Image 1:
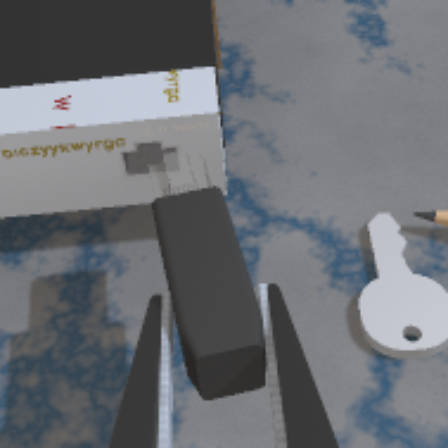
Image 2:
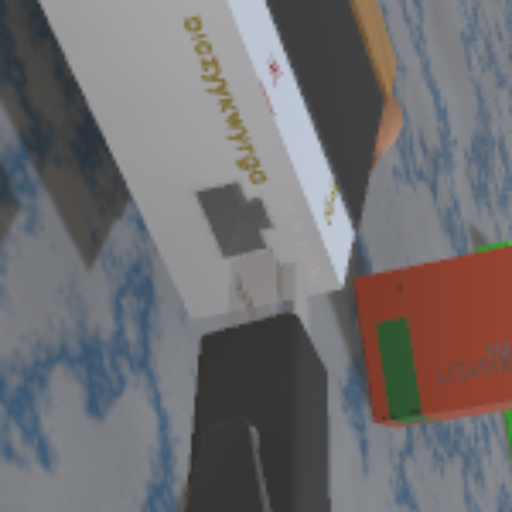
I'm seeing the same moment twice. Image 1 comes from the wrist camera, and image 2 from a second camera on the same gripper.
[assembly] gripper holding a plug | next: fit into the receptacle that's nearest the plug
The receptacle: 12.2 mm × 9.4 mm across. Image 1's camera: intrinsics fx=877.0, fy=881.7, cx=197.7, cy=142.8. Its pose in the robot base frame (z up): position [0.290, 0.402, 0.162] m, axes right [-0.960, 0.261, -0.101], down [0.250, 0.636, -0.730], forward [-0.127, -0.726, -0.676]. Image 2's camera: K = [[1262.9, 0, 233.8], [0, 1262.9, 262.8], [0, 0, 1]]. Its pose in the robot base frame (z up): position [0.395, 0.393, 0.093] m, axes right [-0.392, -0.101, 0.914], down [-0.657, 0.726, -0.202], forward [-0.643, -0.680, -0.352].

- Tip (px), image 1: (177,172)
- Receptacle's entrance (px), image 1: (151,161)
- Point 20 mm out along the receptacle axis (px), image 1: (151,228)
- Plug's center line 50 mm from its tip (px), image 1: (226,353)
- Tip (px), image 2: (266,282)
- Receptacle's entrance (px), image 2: (231,220)
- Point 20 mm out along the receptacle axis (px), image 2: (203,296)
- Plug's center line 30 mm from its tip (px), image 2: (261,438)
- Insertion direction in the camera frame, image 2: [0.19, -0.56, 0.81]
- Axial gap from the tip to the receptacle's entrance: 10 mm
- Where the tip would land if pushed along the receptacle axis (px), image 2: (277,247)
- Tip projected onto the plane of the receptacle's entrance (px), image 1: (176,141)
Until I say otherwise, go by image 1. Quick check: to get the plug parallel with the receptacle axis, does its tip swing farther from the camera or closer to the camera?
Closer
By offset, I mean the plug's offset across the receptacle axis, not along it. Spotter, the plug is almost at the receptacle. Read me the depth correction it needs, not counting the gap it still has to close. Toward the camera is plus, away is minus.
-6 mm
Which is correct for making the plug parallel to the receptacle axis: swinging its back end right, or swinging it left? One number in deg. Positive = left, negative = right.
8
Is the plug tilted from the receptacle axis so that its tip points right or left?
Left
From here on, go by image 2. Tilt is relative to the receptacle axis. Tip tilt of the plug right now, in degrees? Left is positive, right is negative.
+10°
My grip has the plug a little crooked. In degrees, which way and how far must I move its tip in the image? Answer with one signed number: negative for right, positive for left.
-10°
